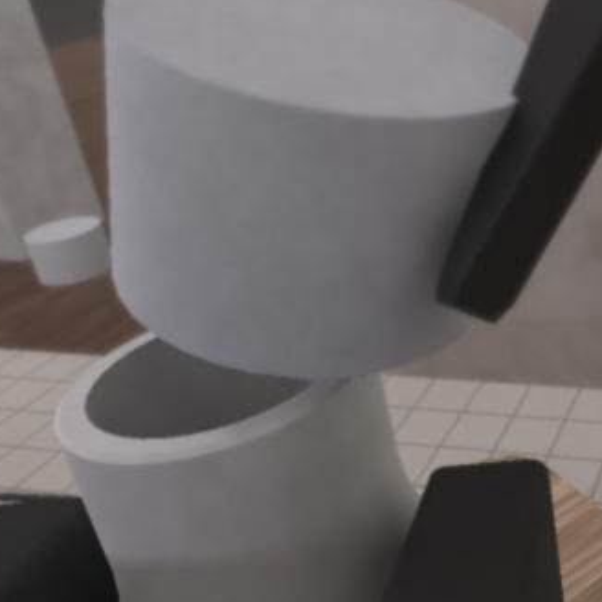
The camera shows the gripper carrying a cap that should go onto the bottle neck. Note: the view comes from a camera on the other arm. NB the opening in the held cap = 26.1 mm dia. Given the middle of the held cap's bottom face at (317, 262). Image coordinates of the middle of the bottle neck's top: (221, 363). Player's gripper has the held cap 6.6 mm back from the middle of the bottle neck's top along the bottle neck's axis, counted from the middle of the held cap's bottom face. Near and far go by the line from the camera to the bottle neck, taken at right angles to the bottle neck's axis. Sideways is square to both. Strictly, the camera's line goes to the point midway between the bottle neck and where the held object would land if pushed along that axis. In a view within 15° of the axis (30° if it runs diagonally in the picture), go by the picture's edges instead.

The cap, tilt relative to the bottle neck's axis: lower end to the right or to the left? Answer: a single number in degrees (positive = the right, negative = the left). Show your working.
Lower end at (317, 262)
20 mm back along its center line: (341, 46)
If it were straight, that would be at (260, 31)
The difference has a component of 68.3 px to the right
At about 13.83 px/mm, that's 68.3 / 13.83 = 4.9 mm
Its tail end leans asin(4.9 / 20) = 14° that way, so its lower end points to the left
So: -14
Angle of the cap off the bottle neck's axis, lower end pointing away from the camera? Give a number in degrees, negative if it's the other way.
+15
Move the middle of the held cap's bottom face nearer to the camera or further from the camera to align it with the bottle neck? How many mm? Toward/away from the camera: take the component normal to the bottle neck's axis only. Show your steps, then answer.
Lower end at (317, 262), bottle neck at (221, 363)
Gap along the axis ≈ 6.6 mm
Pushed straight on, it lands at (333, 328)
Its miss has a component of 3.1 px further from the camera
Scale that way ≈ 5.21 px/mm
Offset = 3.1 / 5.21 = 0.6 mm
So: nearer, 0.6 mm
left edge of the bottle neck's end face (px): (59, 410)
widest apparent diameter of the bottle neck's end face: 319 px
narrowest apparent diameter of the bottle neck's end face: 128 px
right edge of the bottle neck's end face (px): (362, 323)
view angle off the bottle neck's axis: 63 deg
